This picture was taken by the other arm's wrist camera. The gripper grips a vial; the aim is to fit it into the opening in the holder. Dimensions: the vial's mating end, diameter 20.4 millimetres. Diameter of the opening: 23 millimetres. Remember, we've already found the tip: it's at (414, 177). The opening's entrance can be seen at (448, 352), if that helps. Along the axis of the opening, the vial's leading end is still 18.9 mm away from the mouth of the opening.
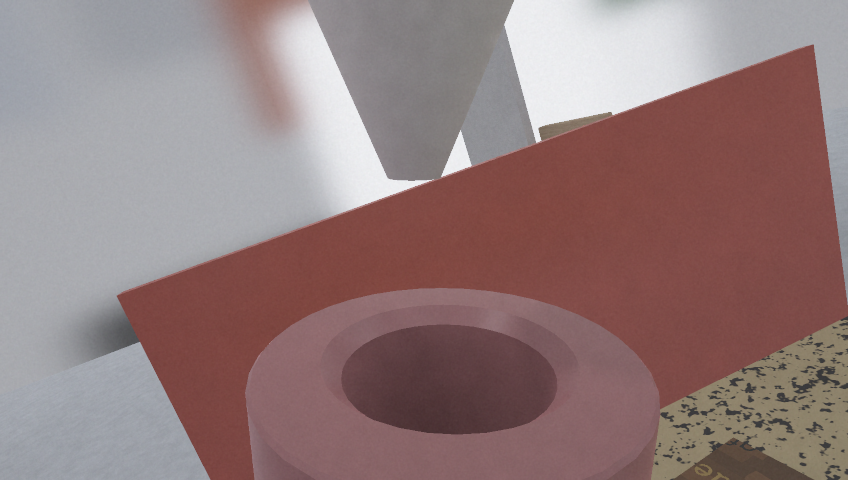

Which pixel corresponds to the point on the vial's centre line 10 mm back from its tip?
(412, 66)
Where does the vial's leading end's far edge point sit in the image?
(415, 174)
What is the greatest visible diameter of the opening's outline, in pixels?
218
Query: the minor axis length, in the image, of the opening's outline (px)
107
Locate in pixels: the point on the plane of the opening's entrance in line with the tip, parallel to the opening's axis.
(415, 357)
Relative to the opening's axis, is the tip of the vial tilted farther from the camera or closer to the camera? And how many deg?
0 degrees
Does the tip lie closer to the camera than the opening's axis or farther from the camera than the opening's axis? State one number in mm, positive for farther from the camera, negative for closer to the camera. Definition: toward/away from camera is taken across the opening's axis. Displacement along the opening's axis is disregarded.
-1.1
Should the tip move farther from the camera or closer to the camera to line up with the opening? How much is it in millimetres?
1.1 mm farther
